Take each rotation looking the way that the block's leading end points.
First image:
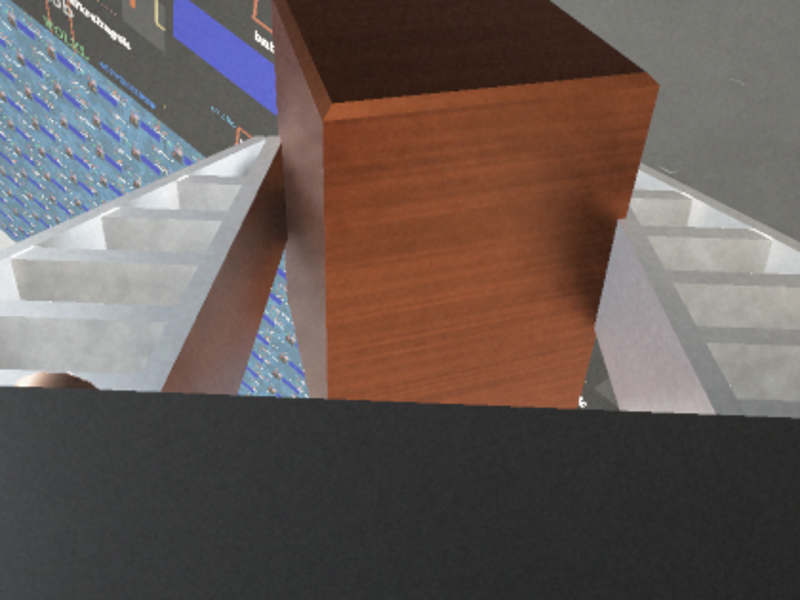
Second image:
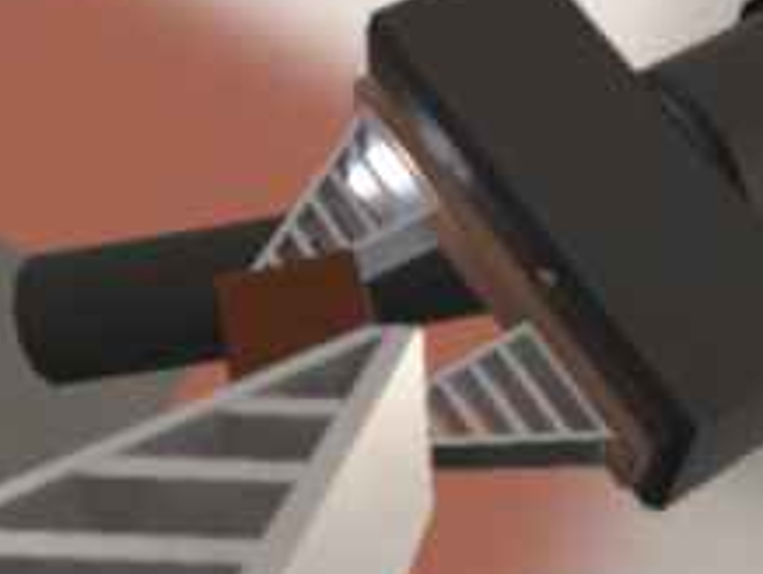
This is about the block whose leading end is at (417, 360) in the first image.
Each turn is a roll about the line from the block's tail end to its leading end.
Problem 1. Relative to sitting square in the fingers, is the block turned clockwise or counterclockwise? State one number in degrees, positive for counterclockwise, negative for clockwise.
19

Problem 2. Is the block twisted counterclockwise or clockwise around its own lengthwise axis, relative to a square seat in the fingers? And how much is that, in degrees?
19° counterclockwise

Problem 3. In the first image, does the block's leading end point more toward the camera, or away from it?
away
